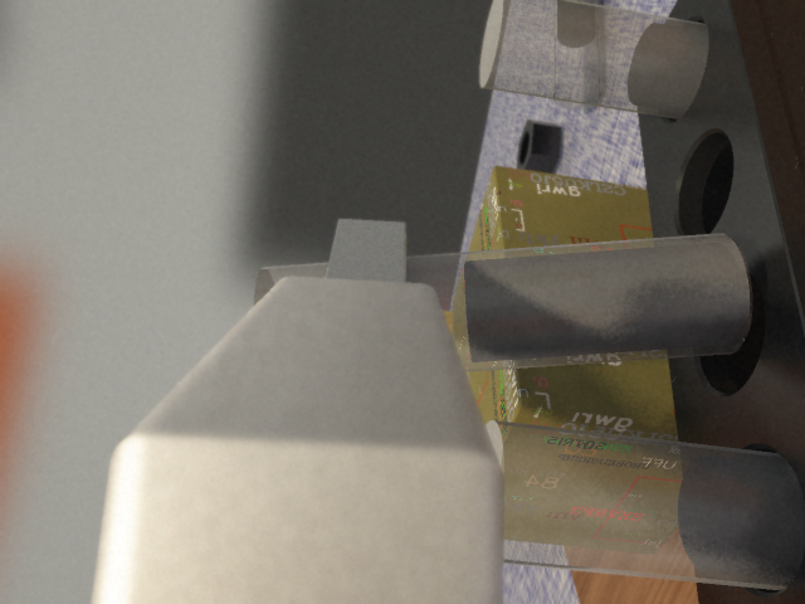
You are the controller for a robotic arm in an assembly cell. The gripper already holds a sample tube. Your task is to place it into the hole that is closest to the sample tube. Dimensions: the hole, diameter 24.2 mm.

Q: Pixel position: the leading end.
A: [728, 293]
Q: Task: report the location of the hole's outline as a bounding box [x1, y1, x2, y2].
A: [695, 272, 762, 392]
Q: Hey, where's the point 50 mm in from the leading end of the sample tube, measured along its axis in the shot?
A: [464, 312]
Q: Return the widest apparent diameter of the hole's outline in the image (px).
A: 121 px
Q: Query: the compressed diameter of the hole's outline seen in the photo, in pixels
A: 66 px
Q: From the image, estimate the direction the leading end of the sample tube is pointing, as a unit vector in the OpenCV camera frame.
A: [1.00, -0.07, -0.04]
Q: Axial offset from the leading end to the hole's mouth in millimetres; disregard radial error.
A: 4.1 mm
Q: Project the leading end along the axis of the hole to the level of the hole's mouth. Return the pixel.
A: [748, 296]
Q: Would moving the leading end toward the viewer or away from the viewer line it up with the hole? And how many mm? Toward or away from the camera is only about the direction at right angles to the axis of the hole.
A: away, 5.8 mm
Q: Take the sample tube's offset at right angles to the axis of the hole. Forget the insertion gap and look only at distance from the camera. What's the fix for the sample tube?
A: Move it away from the camera.
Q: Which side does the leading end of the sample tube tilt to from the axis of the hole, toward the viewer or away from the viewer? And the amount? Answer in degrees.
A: toward, 7°
